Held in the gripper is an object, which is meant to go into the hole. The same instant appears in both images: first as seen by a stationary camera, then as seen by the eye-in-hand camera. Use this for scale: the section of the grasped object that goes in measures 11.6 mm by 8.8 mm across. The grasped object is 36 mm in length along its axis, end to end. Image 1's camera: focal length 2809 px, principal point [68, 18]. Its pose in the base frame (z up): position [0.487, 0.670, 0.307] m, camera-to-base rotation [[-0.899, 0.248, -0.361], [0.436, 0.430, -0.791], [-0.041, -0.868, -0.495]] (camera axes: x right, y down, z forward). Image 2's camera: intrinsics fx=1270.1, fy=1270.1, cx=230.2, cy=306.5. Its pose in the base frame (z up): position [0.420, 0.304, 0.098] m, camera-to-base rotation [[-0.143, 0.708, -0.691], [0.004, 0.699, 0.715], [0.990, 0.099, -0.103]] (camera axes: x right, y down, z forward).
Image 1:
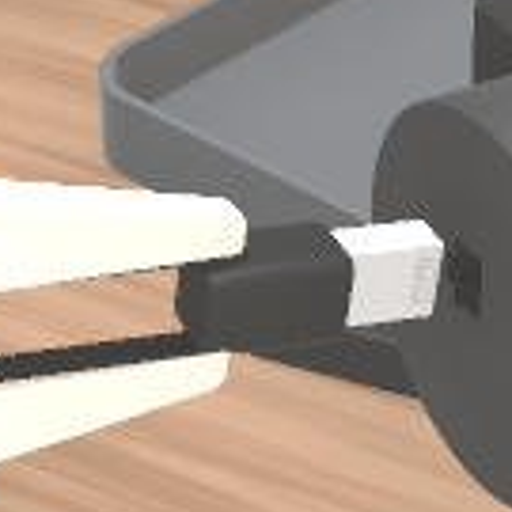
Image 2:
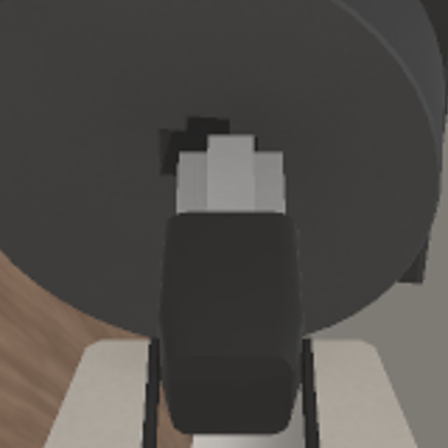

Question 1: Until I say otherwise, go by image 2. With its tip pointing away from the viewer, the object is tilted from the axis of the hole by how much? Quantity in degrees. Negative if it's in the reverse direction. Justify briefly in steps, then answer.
Tip at [230, 175]
30 mm back along its center line: [230, 353]
If it were straight, that would be at [186, 365]
The difference has a component of 18.9 px toward the viewer
At about 6.97 px/mm, that's 18.9 / 6.97 = 2.7 mm
Its rear end leans asin(2.7 / 30) = 5° that way, so its tip points away from the viewer
Final answer: +5
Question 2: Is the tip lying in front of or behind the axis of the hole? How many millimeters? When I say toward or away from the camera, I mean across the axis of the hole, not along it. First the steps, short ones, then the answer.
Image 2: tip at [230, 175], hole at [207, 156]
Image 1: tip at [427, 267], hole at [467, 284]
Let g be the gap along the axis, d the offset away from image 2's camera, and s the offset to the right in image 2
s ≈ 3.1 mm
In image 2 it looks 1.4 mm out along the axis: 0.62 g + 0.78 d - 0.01 s = 1.4
In image 1 it looks 4.5 mm out along the axis: 0.9 g - 0.28 d - 0.35 s = 4.5
Solving: g = 5.4 mm, d = -2.5 mm
Final answer: 2.5 mm in front
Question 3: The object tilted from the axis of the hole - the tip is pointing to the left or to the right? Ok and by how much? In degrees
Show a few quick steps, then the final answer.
Tip at [230, 175]
30 mm back along its center line: [230, 353]
If it were straight, that would be at [186, 365]
The difference has a component of 39.5 px to the right
At about 10.3 px/mm, that's 39.5 / 10.3 = 3.8 mm
Its rear end leans asin(3.8 / 30) = 7° that way, so its tip points to the left
Final answer: 7° left
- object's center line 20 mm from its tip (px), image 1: [298, 284]
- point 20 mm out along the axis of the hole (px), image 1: [342, 323]
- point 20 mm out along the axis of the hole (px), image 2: [178, 269]
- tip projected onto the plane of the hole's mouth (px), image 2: [237, 146]
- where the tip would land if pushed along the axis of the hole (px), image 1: [461, 256]
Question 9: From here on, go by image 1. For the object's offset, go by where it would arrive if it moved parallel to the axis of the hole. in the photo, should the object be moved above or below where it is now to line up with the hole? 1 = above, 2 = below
2
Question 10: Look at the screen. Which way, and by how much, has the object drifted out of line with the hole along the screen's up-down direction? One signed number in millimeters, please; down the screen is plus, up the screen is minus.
-3.9 mm
